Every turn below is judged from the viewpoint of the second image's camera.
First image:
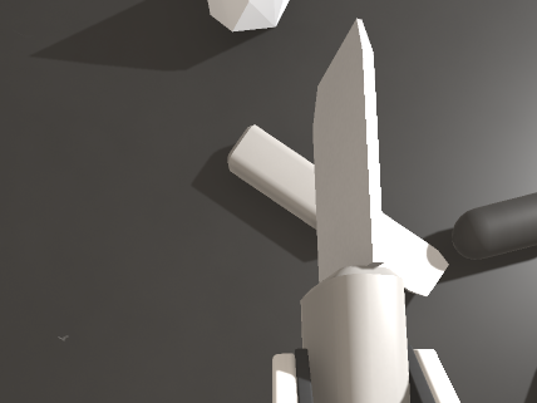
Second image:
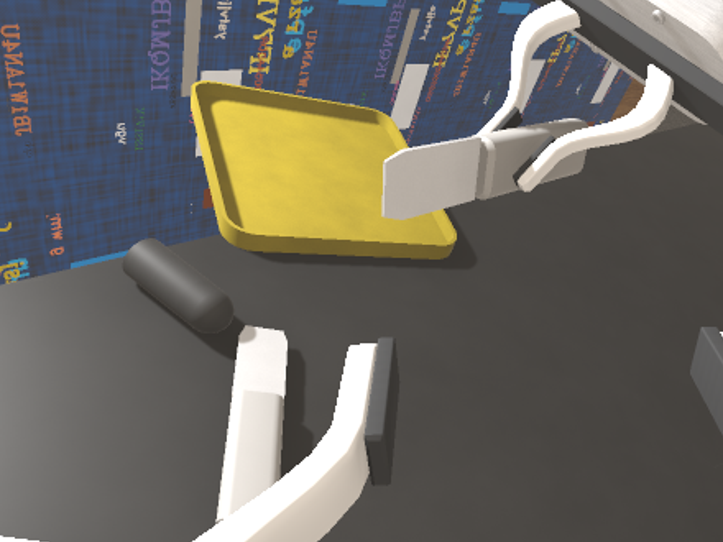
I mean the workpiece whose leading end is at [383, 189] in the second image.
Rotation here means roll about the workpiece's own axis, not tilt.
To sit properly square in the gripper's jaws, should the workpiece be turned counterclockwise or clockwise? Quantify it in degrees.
19° clockwise
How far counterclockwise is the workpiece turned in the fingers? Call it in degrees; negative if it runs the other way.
19
